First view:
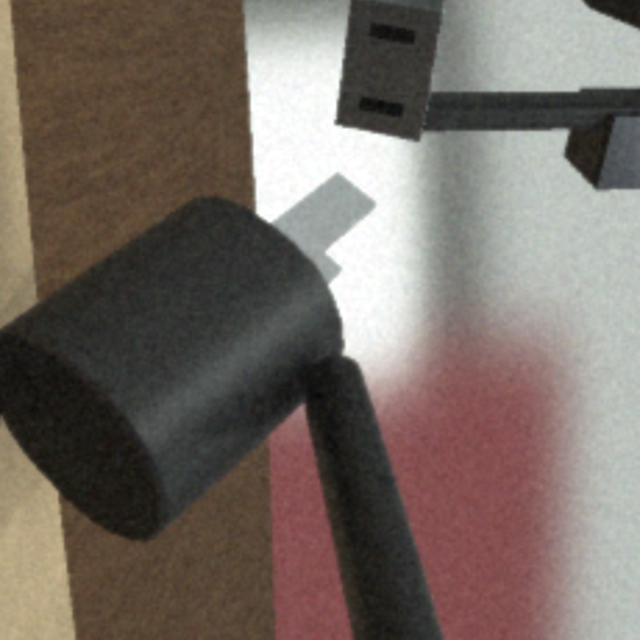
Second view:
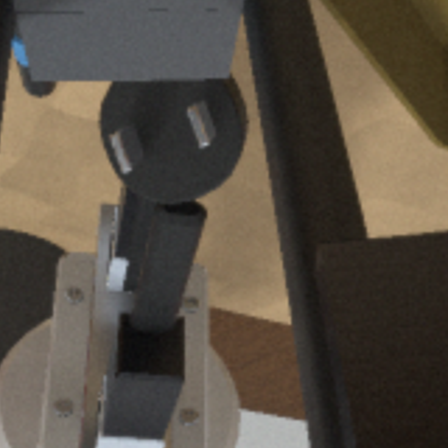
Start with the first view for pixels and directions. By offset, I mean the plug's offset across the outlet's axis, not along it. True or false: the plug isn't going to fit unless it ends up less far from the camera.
True

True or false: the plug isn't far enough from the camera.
False

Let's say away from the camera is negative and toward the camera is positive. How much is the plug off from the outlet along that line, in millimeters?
-4.2 mm

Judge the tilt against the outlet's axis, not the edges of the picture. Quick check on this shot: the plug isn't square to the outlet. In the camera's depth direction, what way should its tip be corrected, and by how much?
Away from the camera, 12°

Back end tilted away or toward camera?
away

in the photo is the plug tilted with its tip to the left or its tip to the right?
right

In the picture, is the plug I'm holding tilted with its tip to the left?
No

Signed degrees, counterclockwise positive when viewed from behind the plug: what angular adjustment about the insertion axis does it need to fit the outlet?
+17

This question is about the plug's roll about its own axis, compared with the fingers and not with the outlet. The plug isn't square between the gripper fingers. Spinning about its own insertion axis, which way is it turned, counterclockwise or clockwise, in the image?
clockwise
